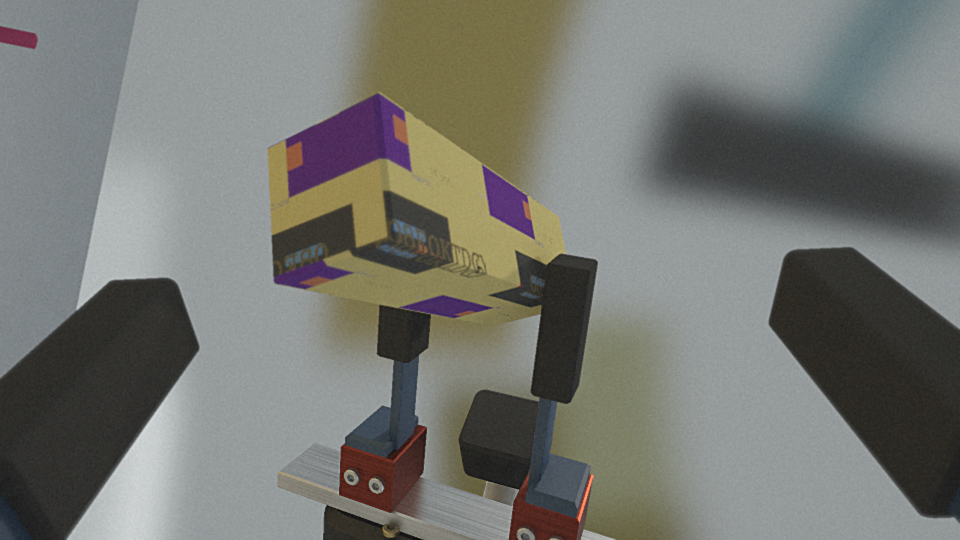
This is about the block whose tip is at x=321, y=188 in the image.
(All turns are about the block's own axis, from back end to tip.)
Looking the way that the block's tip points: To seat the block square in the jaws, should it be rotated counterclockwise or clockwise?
counterclockwise
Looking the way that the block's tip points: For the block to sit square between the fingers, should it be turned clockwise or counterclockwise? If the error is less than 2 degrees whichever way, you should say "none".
counterclockwise
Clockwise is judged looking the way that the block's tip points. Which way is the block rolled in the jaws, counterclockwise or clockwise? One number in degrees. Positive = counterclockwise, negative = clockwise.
-23.4
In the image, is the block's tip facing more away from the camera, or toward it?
toward
